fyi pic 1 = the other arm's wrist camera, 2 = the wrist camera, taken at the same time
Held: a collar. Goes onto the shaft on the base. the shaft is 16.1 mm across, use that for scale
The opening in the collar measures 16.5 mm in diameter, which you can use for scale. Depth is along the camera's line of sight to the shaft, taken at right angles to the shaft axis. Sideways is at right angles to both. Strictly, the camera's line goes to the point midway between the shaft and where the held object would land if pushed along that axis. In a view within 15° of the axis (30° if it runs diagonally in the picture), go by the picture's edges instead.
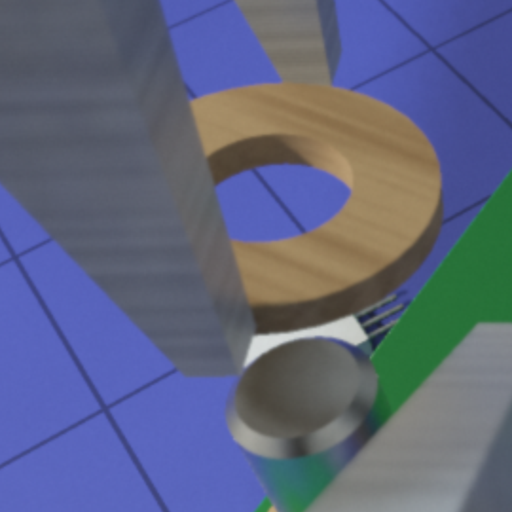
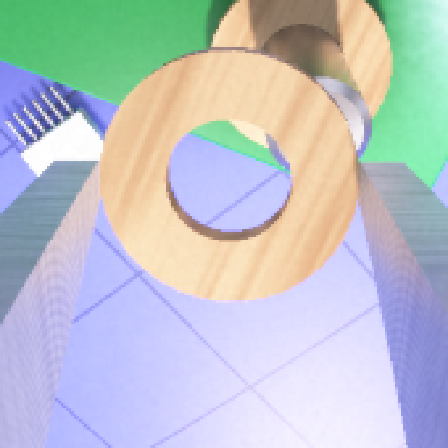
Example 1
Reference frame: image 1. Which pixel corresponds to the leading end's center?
(276, 216)
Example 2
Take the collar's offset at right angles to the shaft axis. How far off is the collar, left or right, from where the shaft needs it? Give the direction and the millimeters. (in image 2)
13.2 mm left
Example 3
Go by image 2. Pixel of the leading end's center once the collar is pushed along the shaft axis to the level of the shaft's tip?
(230, 141)
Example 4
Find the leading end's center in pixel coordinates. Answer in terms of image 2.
(230, 173)
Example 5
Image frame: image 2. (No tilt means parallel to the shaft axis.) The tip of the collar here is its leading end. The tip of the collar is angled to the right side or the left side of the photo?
It is angled to the right side.
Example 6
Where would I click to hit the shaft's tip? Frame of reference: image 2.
(319, 132)
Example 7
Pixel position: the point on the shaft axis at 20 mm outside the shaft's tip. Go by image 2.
(334, 187)
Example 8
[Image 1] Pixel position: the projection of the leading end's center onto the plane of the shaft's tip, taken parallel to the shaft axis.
(309, 291)
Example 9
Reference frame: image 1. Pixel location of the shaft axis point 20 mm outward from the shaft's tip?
(233, 256)
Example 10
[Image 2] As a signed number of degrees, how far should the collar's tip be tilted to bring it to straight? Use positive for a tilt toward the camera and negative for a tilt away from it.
+8°
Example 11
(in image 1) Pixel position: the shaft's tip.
(297, 386)
